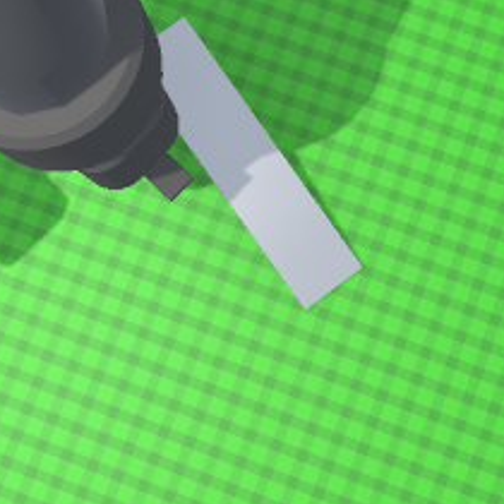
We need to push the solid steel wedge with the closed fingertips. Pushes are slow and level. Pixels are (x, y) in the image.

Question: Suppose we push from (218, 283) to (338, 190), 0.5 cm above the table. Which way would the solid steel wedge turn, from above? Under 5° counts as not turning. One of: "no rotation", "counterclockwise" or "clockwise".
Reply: counterclockwise
